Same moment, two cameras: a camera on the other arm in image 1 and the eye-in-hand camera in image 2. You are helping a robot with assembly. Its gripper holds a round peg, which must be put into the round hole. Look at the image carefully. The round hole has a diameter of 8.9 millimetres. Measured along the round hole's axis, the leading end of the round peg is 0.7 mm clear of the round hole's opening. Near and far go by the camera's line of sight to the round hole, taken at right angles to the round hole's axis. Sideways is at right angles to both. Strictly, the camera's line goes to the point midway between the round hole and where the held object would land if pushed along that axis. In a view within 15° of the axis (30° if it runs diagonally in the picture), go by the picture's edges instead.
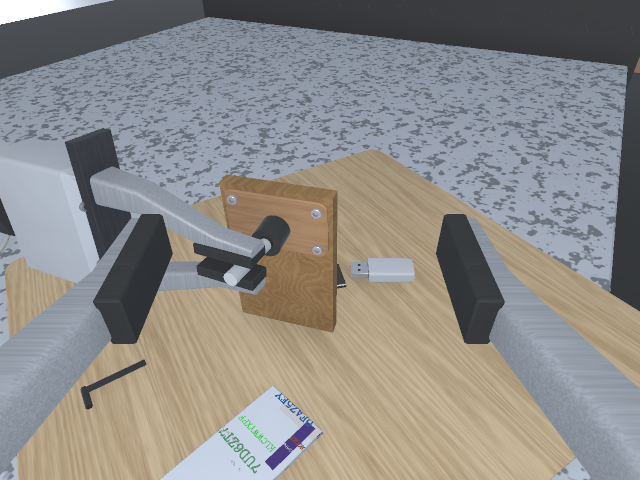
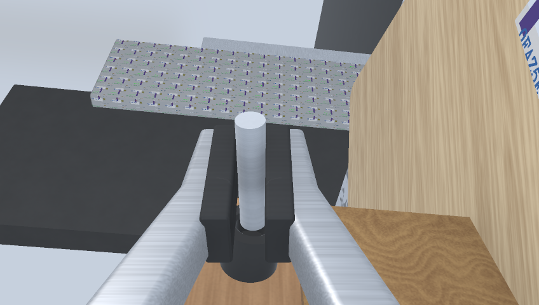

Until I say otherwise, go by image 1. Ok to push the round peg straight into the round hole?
No. Swing the round peg's rear end 8.2° right and 2.5° to the far side, pivoting on its leading end. Then push it straight in.
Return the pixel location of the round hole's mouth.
(265, 243)
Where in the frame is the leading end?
(265, 244)
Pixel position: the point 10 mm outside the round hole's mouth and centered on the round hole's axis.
(257, 256)
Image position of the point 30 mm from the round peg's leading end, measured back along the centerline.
(232, 277)
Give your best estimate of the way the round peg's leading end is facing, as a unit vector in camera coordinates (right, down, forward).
[0.39, -0.48, 0.78]
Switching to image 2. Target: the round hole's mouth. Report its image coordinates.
(253, 222)
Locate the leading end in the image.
(253, 220)
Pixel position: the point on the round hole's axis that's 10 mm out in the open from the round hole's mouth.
(256, 192)
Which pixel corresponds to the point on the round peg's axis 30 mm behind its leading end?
(250, 127)
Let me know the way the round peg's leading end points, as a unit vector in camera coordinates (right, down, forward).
[0.00, 0.79, 0.62]
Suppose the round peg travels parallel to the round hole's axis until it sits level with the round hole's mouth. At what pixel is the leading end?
(253, 222)
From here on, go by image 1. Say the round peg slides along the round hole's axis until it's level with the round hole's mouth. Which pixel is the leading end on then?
(265, 243)
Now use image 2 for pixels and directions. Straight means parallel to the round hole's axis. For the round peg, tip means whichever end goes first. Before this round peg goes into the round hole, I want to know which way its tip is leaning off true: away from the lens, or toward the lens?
Away from the lens
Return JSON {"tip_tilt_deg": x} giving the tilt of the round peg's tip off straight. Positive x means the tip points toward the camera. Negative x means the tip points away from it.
{"tip_tilt_deg": -6.2}
